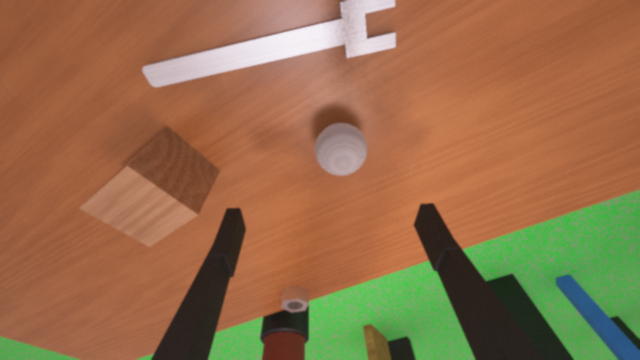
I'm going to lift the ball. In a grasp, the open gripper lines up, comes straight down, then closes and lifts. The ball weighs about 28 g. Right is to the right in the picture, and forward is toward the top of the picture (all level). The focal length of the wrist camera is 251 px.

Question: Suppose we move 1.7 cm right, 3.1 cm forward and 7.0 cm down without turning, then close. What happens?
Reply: It slips out as the fingers close.
